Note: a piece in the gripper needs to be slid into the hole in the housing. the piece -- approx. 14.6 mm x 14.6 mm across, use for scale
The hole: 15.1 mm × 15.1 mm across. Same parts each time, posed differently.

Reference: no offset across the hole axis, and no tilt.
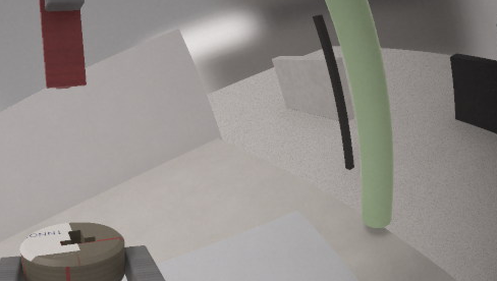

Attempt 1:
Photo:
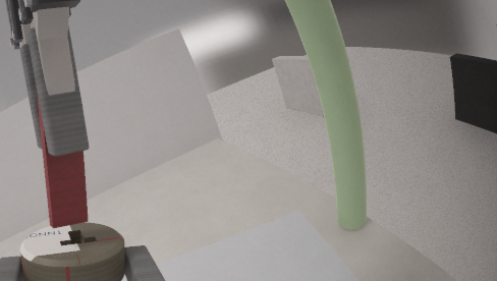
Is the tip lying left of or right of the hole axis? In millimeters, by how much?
left, 4.2 mm
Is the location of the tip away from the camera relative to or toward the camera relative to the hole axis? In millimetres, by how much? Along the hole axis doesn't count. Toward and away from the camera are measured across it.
toward, 3.5 mm
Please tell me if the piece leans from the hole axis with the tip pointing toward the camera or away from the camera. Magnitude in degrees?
0°

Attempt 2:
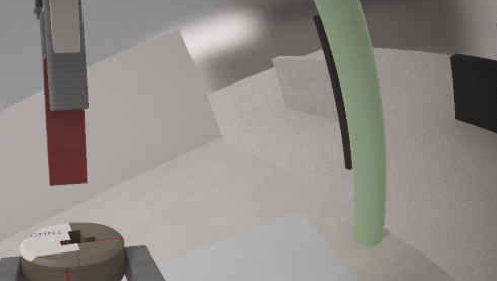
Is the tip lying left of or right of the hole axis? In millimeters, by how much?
left, 2.3 mm
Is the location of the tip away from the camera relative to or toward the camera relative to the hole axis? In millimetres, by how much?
away, 0.9 mm
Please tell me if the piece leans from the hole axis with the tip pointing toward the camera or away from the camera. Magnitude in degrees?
toward, 3°

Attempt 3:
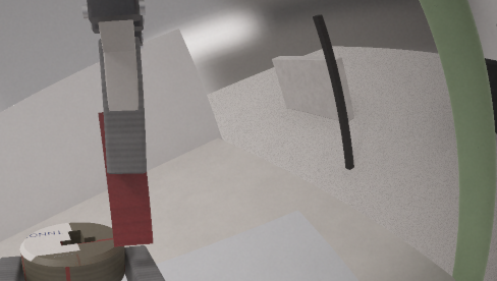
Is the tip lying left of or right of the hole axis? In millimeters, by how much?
right, 23.4 mm
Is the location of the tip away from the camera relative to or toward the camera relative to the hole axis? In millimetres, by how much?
toward, 12.9 mm
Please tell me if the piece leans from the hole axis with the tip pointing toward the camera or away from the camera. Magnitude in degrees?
toward, 8°

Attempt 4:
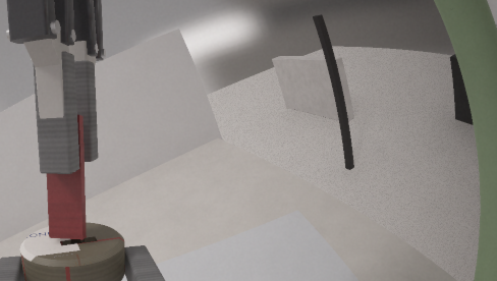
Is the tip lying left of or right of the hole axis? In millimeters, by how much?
left, 2.0 mm
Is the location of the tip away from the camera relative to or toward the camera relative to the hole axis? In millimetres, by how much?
toward, 1.0 mm
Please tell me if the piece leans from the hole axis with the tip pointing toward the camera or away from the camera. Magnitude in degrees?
toward, 9°

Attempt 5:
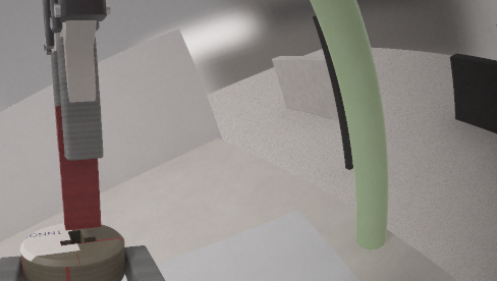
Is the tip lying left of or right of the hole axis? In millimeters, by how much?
right, 2.4 mm
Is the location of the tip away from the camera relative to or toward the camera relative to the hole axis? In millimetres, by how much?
away, 0.5 mm
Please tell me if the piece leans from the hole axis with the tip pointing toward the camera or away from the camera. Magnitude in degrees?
toward, 1°

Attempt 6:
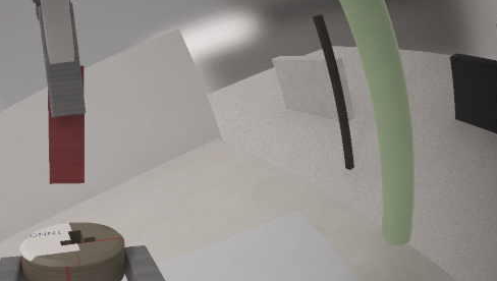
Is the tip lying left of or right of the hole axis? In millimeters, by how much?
left, 2.2 mm
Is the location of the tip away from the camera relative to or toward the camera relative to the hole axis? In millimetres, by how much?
away, 10.4 mm
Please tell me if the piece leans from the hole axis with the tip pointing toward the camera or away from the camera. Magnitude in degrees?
toward, 3°
